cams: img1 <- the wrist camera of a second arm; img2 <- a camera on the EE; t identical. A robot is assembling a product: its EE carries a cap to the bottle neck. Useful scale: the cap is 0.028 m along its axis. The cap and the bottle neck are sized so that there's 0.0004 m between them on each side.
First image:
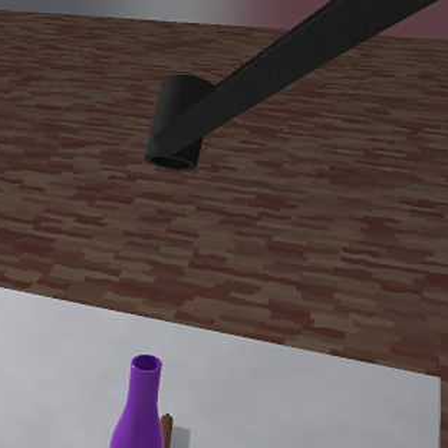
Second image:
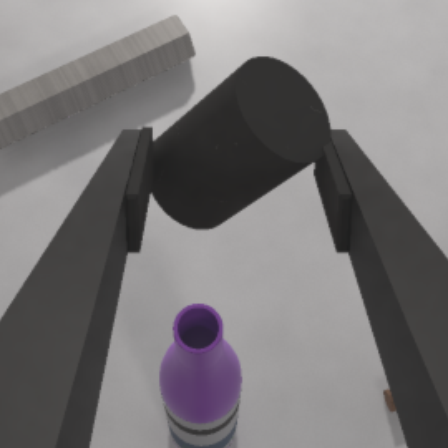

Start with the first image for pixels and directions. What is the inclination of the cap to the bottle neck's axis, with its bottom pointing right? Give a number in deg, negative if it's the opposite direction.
-7
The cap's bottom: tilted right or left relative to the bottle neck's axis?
Left
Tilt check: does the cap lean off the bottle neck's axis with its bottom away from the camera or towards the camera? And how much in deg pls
Towards, 34 degrees
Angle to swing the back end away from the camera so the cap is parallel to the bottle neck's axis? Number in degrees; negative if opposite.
-34
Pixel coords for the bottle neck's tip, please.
(146, 362)
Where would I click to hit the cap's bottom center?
(170, 162)
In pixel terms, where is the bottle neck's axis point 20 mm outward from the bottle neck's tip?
(150, 326)
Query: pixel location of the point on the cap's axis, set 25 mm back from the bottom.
(186, 94)
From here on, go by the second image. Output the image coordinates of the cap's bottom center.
(189, 180)
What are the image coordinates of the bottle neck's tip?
(198, 327)
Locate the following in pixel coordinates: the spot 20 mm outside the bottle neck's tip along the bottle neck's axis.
(197, 305)
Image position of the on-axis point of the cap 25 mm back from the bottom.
(272, 117)
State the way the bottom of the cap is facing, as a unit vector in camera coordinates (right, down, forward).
[-0.57, 0.50, 0.65]
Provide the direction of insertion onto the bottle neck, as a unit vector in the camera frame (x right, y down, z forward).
[0.00, 0.55, 0.84]
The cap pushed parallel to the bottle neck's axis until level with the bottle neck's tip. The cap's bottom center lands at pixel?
(197, 328)
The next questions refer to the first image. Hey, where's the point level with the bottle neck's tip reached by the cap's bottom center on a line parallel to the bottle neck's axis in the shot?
(146, 363)
